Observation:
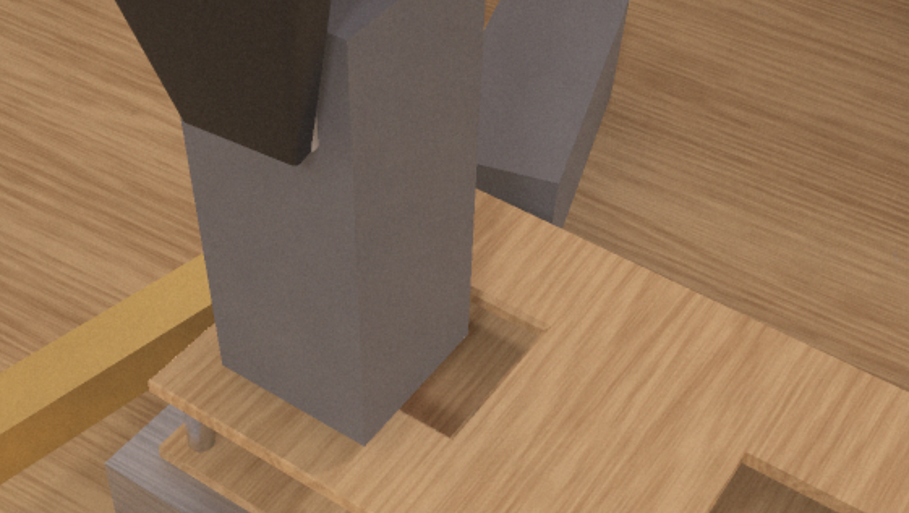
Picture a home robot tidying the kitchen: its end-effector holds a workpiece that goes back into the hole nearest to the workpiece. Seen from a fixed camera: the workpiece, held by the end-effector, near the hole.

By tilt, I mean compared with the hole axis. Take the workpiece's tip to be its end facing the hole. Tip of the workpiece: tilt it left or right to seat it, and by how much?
Left by 2.4°
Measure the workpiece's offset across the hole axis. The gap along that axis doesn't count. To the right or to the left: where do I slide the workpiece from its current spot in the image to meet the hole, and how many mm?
To the right, 13.8 mm
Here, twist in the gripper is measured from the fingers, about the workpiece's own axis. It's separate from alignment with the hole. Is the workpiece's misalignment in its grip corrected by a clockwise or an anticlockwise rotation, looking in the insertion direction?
Anticlockwise
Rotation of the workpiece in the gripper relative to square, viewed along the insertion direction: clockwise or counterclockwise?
Clockwise
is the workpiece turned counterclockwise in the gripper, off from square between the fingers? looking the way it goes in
no
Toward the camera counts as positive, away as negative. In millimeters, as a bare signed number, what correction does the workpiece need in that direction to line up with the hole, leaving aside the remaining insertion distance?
-5.7
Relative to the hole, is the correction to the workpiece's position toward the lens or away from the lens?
Away from the lens
